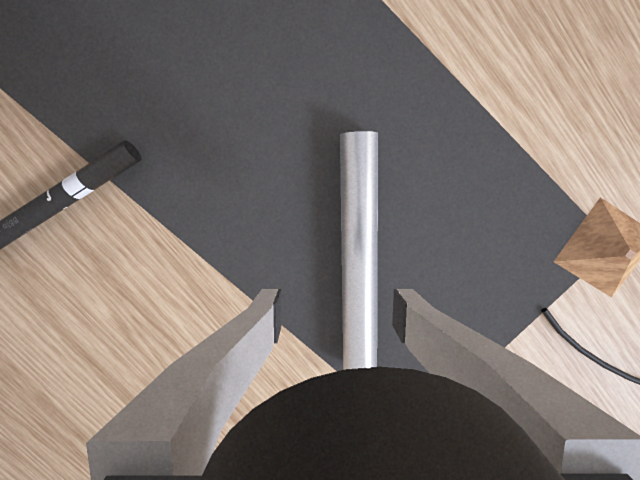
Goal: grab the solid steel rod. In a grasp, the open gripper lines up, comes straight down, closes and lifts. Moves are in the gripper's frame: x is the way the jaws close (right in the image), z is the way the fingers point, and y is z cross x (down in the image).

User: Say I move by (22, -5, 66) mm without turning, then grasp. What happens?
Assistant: The fingers miss it, and close on air.

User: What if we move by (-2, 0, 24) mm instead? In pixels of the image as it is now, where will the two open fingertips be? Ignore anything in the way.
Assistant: (282, 291) and (379, 291)

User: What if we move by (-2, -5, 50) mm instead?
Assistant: (285, 270) and (371, 270)

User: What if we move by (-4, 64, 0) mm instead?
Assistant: (275, 423) and (380, 423)

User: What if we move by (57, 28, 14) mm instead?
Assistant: (390, 346) and (489, 346)
